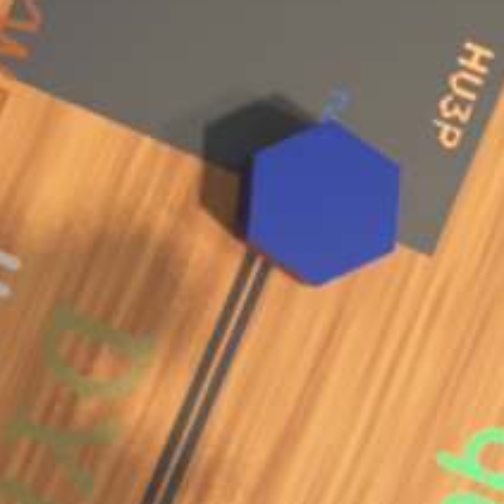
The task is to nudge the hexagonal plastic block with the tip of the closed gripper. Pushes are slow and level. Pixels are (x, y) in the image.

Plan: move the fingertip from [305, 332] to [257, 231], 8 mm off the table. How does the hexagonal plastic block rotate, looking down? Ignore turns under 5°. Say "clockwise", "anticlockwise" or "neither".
clockwise
